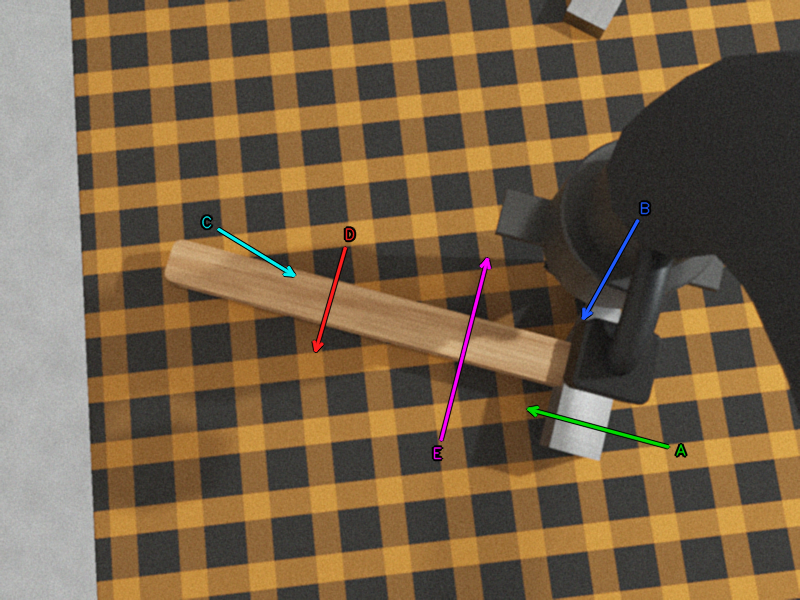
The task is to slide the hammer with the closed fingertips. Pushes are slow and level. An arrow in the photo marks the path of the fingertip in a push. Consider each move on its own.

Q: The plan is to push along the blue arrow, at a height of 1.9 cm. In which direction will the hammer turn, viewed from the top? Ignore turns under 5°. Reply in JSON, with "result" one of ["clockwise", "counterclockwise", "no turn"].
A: {"result": "no turn"}

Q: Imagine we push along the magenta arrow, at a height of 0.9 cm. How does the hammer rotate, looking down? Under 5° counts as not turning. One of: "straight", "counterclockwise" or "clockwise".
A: clockwise
